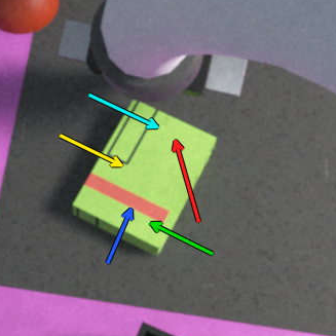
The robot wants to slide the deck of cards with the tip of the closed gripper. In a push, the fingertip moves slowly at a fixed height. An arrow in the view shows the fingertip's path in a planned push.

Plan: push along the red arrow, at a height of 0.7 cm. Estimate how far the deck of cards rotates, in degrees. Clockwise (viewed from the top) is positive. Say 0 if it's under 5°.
-26
